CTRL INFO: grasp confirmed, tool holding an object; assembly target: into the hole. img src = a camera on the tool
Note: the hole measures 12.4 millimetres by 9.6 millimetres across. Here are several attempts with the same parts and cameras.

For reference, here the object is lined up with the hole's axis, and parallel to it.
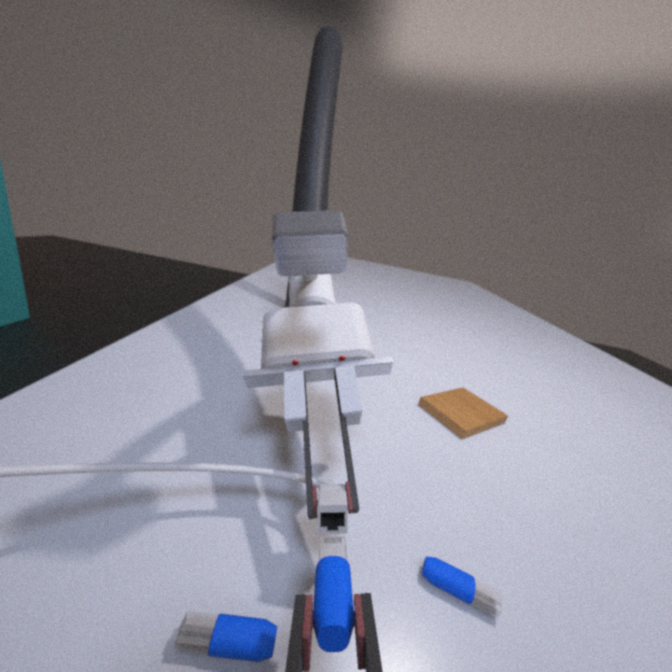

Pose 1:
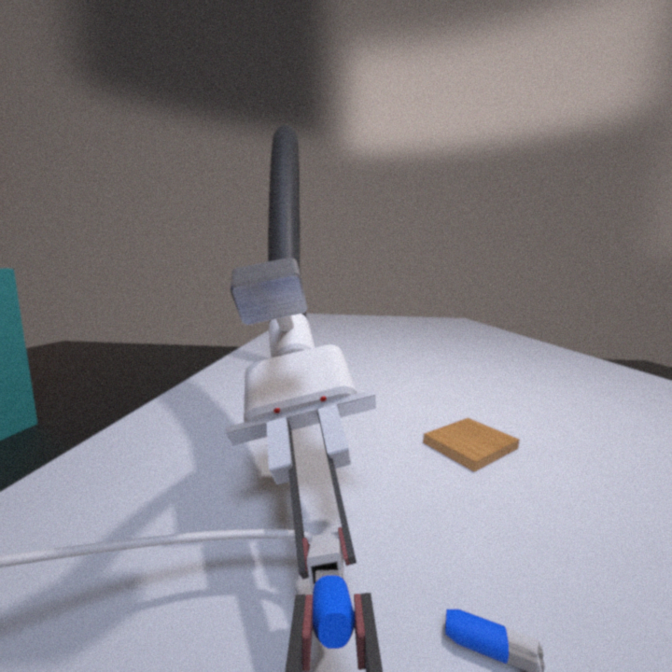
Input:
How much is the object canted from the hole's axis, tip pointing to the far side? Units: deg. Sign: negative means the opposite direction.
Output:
11
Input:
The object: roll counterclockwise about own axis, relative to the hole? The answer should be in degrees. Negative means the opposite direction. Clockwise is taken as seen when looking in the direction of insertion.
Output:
-9
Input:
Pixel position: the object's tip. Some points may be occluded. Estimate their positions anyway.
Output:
[328, 579]

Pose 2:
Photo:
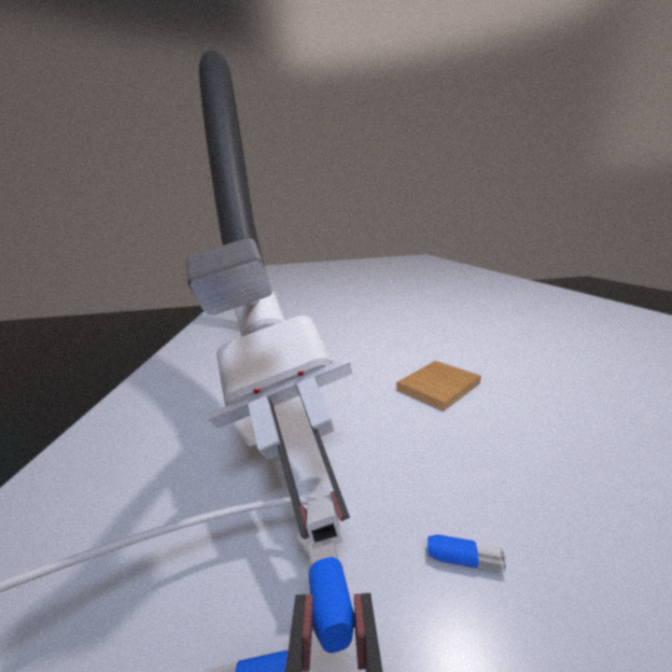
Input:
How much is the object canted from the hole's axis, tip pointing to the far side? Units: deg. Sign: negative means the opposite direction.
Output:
1
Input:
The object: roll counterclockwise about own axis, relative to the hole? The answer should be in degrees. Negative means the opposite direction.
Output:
-7
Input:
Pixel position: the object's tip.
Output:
[321, 547]
